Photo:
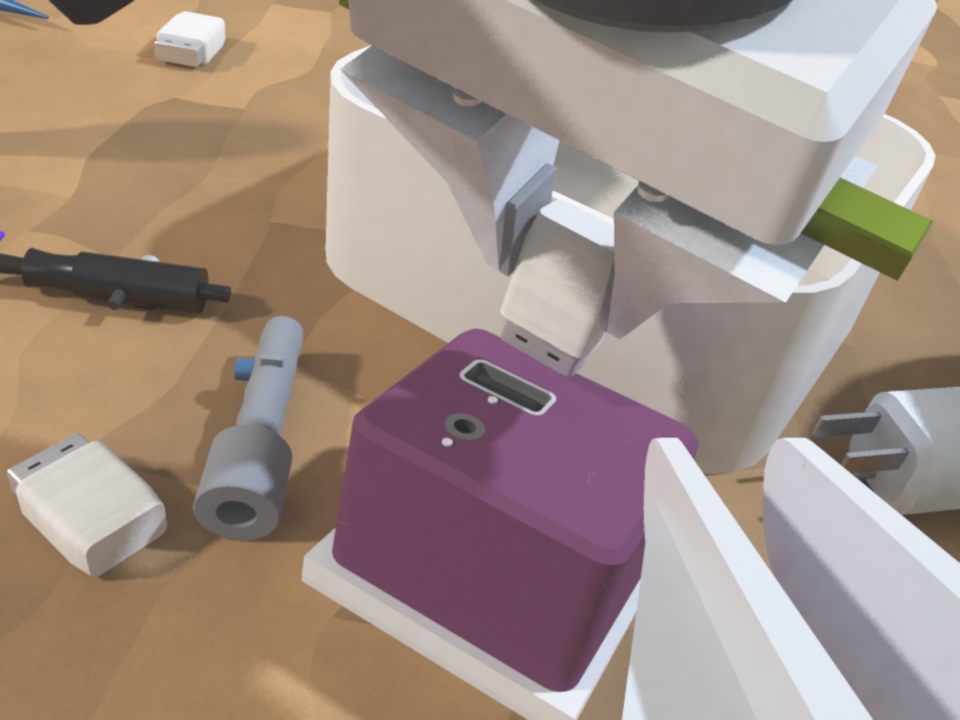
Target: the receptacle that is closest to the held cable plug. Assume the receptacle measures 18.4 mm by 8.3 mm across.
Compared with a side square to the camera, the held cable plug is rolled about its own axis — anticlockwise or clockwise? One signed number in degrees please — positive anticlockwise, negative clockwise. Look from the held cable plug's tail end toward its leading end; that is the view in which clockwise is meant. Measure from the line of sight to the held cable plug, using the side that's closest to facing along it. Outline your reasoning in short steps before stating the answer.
Across its leading end, its midline runs from [506, 331] to [576, 372]
Square to the camera, that would run from [502, 337] to [580, 366]
So it's rolled about 17° clockwise
Answer: -17
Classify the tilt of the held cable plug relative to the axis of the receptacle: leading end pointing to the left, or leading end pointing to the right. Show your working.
Leading end at [541, 351]
30 mm back along its center line: [588, 229]
If it were straight, that would be at [577, 225]
The difference has a component of 11.3 px to the right
At about 5.17 px/mm, that's 11.3 / 5.17 = 2.2 mm
Its tail end leans asin(2.2 / 30) = 4° that way, so its leading end points to the left
Answer: Left
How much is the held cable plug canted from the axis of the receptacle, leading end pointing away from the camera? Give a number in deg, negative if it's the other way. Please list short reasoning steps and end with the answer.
Leading end at [541, 351]
30 mm back along its center line: [588, 229]
If it were straight, that would be at [577, 225]
The difference has a component of 1.4 px nearer to the camera
At about 2.09 px/mm, that's 1.4 / 2.09 = 0.7 mm
Its tail end leans asin(0.7 / 30) = 1° that way, so its leading end points further from the camera
Answer: 1
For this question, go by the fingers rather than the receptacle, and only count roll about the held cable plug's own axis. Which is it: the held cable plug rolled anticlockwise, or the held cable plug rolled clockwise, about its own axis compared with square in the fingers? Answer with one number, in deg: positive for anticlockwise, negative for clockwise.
1
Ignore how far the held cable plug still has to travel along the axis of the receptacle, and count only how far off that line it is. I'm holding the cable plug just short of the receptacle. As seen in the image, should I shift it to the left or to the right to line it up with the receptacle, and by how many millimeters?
To the left, 4.8 mm
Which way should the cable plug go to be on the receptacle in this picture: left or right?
left
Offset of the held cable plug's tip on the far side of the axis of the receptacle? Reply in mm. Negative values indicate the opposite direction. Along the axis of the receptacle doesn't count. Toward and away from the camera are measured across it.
4.0
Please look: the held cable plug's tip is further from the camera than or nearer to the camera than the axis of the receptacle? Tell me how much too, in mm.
Further, 4.0 mm
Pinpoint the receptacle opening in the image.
[507, 386]
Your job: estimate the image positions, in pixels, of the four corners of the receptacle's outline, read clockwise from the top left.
[461, 376], [480, 360], [554, 396], [537, 414]
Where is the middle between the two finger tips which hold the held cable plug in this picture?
[570, 281]
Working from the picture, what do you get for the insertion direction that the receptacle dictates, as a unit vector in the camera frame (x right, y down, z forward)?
[-0.20, 0.82, 0.54]
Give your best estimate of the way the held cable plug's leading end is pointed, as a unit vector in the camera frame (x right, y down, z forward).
[-0.27, 0.78, 0.56]
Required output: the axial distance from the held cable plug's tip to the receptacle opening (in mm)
8.1 mm
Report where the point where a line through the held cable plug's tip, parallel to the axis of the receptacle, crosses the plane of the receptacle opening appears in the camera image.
[532, 382]
